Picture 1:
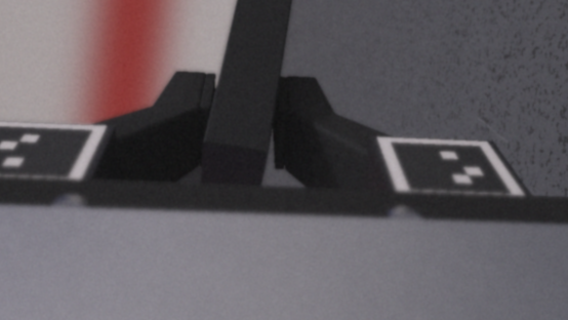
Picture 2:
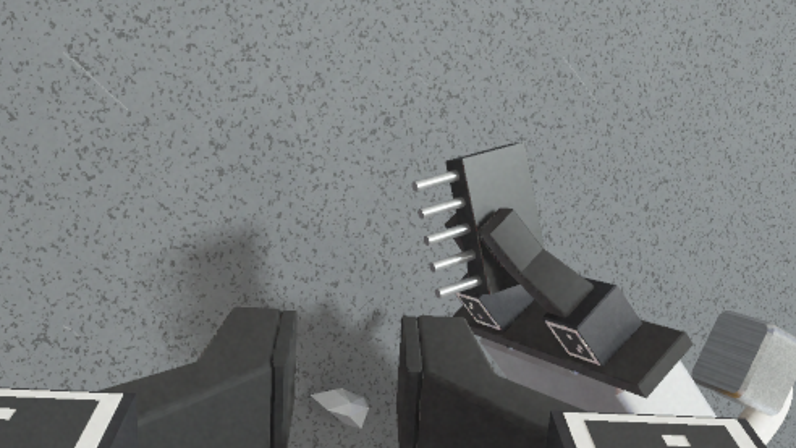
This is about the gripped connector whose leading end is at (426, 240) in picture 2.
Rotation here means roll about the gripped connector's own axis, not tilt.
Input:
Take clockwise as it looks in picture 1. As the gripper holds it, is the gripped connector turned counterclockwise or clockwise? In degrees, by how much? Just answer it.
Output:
6.7 deg clockwise
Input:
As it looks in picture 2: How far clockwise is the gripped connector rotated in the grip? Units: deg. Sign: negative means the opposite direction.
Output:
-6.7
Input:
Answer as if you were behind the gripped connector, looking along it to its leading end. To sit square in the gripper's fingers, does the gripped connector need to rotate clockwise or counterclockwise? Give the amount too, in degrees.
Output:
6.7 deg counterclockwise
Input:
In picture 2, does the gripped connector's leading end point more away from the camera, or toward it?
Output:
Toward
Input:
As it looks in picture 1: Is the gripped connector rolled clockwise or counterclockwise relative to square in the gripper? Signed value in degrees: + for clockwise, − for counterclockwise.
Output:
+6.7
